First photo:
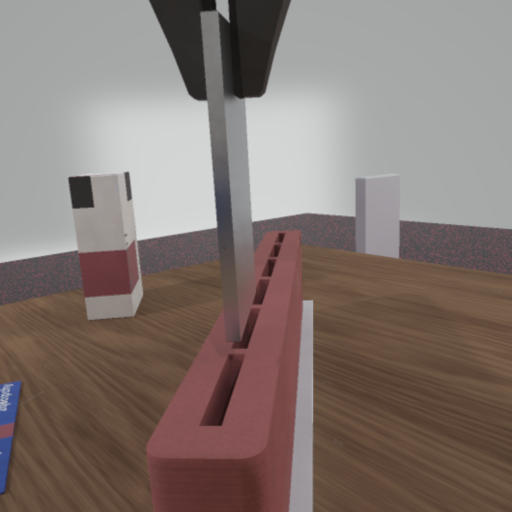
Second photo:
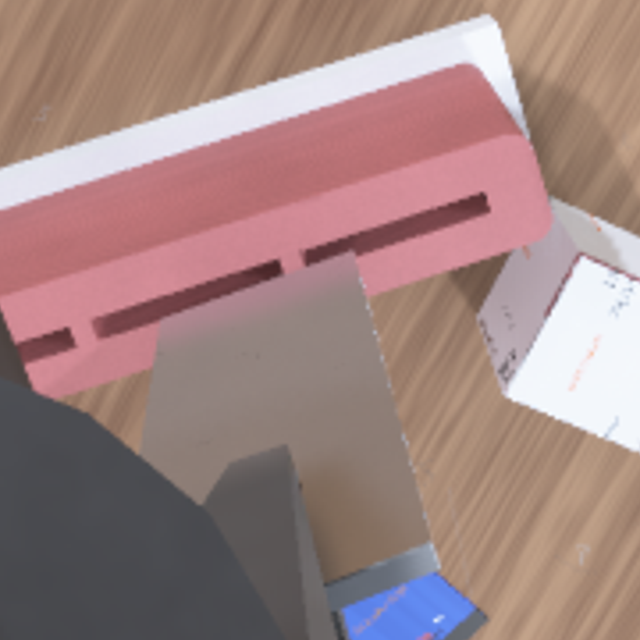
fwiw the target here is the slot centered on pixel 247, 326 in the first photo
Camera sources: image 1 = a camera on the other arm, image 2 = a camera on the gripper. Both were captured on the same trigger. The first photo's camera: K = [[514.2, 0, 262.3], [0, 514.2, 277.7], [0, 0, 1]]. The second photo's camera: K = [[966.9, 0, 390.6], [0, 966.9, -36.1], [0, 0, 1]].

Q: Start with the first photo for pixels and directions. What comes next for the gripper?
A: Swing the gripped panel's tail end 3.9° away from the camera, pivoting on its tip. Move the gripped panel 1.0 mm right and 12.5 mm away from the camera. Then guide it straight in.
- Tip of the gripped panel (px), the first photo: (242, 314)
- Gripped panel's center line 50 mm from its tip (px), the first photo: (227, 87)
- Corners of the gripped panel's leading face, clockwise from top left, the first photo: (244, 293), (256, 292), (240, 342), (226, 342)
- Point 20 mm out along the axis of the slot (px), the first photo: (242, 250)
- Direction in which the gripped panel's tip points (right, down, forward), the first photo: [0.05, 0.95, 0.31]
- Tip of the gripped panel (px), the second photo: (260, 292)
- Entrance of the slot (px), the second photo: (188, 299)
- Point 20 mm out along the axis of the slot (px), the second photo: (172, 373)
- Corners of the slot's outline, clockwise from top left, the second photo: (89, 319), (278, 258), (286, 279), (97, 341)
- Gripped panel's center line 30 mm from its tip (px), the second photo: (266, 409)
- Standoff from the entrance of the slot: 7.2 mm
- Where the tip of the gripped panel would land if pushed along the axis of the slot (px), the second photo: (262, 269)
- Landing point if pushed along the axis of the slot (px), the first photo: (244, 343)
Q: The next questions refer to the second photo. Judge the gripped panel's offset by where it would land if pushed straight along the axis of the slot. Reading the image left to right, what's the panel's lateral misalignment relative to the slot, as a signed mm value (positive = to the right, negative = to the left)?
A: +10.8 mm
